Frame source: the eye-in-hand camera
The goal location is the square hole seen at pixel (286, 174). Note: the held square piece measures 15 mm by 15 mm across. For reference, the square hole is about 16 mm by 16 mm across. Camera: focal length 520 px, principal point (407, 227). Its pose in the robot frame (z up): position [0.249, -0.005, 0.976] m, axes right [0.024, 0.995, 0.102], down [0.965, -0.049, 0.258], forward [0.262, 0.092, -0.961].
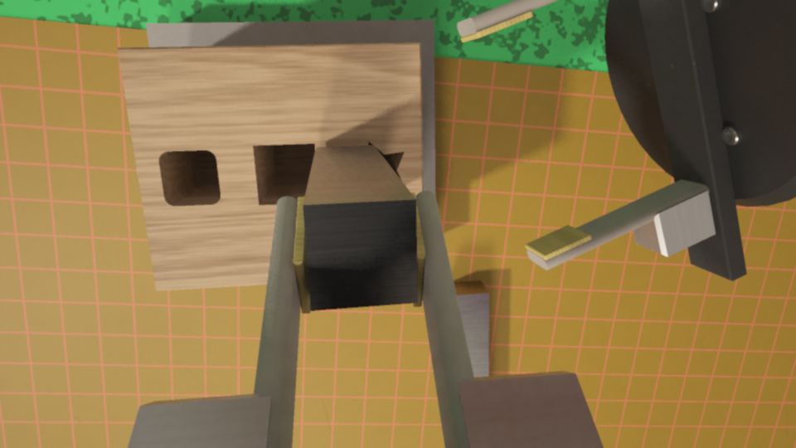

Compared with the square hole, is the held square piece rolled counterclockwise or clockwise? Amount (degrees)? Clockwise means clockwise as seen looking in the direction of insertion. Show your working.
Across its tip, its midline runs from (317, 175) to (374, 173)
Matched to the square hole, that would run from (317, 175) to (374, 173)
So it's rolled about 0°
Final answer: 0°

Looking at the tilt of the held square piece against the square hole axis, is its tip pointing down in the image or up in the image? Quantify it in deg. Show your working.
Tip at (346, 174)
50 mm back along its center line: (355, 220)
If it were straight, that would be at (343, 220)
The difference has a component of 0.1 px up in the image
At about 5.59 px/mm, that's 0.1 / 5.59 = 0.0 mm
Its rear end leans asin(0.0 / 50) = 0° that way
Final answer: 0°

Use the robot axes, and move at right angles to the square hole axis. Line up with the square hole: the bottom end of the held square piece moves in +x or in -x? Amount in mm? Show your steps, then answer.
Move right ≈ -16.0 mm, along [0.02, 1.00, 0.00]
Move down in the image ≈ 0.2 mm, along [1.00, -0.02, 0.00]
x: -16.0 × 0.02 + 0.2 × 1.0 = -0.1 mm
Final answer: 0.1 mm -x

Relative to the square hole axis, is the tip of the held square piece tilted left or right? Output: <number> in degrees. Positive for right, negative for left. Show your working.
Tip at (346, 174)
50 mm back along its center line: (355, 220)
If it were straight, that would be at (343, 220)
The difference has a component of 12.1 px right
At about 5.8 px/mm, that's 12.1 / 5.8 = 2.1 mm
Its rear end leans asin(2.1 / 50) = 2° that way, so its tip points left
Final answer: -2

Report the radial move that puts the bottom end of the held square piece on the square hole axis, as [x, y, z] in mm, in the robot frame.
[-0.2, -16.0, 0.0]

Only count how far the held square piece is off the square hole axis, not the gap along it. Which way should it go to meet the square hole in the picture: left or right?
Left

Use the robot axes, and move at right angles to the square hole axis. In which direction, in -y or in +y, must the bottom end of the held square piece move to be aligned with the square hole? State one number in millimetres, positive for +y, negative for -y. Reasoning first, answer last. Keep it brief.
Move right ≈ -16.0 mm, along [0.02, 1.00, 0.00]
Move down in the image ≈ 0.2 mm, along [1.00, -0.02, 0.00]
y: -16.0 × 1.0 + 0.2 × -0.02 = -16.0 mm
Final answer: -16.0

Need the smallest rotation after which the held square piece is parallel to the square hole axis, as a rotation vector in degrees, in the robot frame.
[2, 0, 0]

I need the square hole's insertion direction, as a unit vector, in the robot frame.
[0.00, 0.00, -1.00]

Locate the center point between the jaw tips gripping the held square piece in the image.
(358, 220)

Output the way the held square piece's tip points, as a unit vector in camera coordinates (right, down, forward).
[-0.14, -0.26, 0.96]

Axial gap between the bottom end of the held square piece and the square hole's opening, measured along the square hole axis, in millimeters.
Hard to tell from nearly end-on: about 0 to 13 mm. A side view would settle it.

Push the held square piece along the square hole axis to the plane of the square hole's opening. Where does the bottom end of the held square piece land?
(346, 173)
